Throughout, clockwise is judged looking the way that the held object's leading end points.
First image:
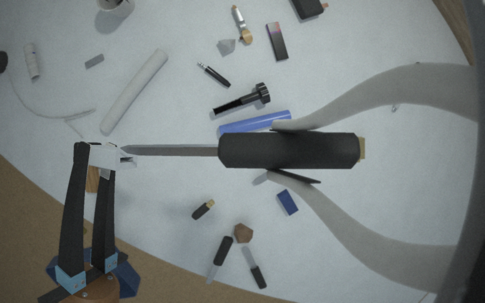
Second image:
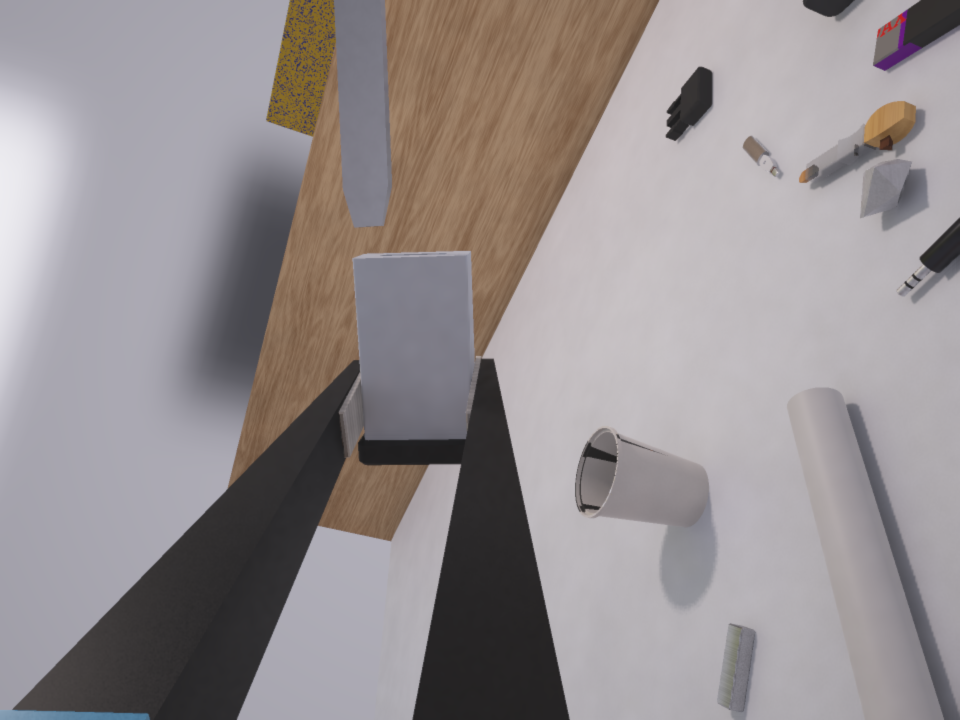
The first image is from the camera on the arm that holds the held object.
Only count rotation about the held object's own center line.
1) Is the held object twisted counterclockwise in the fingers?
no
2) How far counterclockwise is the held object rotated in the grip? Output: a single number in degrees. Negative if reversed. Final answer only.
-26.2
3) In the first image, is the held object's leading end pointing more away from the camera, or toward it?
away
